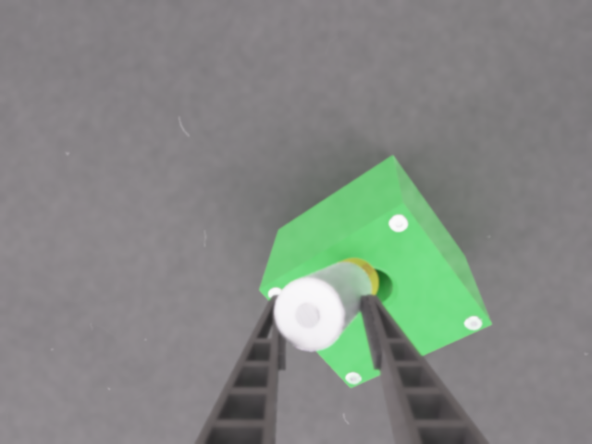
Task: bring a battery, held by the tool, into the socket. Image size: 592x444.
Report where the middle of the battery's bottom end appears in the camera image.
(354, 281)
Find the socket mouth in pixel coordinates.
(370, 289)
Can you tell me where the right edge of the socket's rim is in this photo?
(393, 289)
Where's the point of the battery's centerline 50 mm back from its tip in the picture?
(323, 304)
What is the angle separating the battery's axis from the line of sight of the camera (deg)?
13°
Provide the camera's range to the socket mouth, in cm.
19.1 cm
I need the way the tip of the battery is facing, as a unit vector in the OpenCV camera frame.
[0.30, 0.00, 0.95]
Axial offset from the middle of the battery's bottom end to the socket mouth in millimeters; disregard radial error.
8 mm
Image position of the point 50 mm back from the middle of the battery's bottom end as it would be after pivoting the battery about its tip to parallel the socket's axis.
(354, 380)
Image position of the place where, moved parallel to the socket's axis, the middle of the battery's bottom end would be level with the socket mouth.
(354, 270)
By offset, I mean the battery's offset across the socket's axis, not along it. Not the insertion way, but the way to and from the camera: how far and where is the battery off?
10 mm too close to the camera
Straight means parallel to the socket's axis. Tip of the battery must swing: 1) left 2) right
1
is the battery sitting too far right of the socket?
no
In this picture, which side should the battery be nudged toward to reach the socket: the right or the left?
It should be nudged toward the right.
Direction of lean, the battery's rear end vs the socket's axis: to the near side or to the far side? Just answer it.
Near side
